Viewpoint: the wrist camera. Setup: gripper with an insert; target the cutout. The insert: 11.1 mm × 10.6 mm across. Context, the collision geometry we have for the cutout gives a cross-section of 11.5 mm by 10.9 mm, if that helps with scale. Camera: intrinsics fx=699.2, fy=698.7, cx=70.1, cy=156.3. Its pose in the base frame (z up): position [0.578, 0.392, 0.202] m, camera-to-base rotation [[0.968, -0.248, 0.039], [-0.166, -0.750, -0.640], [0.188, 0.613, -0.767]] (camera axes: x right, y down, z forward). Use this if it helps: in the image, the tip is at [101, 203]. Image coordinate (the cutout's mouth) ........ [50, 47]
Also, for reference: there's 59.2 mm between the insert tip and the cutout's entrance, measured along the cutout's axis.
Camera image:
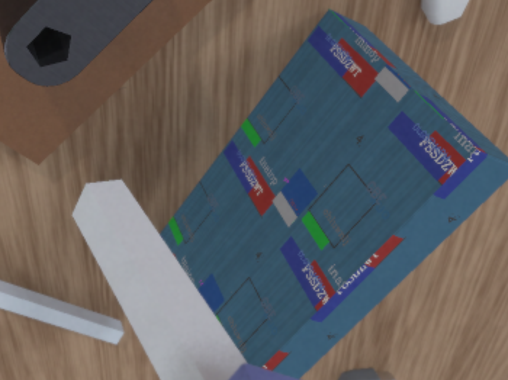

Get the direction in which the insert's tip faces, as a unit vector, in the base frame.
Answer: [-0.14, -0.08, -0.99]

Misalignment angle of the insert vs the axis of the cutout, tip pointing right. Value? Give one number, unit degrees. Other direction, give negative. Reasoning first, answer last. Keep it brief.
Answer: Tip at [101, 203]
30 mm back along its center line: [170, 315]
If it were straight, that would be at [145, 334]
The difference has a component of 29.3 px right
At about 6.66 px/mm, that's 29.3 / 6.66 = 4.4 mm
Its tail end leans asin(4.4 / 30) = 8° that way, so its tip points left
Final answer: -8

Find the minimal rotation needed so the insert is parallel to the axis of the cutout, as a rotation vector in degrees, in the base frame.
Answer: [5, -8, 0]

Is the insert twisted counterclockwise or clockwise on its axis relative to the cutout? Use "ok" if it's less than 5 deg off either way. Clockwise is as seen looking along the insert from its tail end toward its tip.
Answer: counterclockwise

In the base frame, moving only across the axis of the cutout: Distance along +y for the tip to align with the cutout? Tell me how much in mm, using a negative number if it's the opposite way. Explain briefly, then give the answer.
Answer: Move right ≈ 0.2 mm, along [1.00, 0.09, 0.00]
Move to the far side ≈ 0.8 mm, along [0.09, -1.00, 0.00]
y: 0.2 × 0.09 + 0.8 × -1.0 = -0.8 mm
Final answer: -0.8
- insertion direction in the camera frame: [-0.19, -0.61, 0.77]
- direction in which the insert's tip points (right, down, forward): [-0.31, -0.51, 0.81]
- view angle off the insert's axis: 41 deg
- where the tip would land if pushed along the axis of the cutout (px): [48, 45]
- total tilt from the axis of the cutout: 9 deg
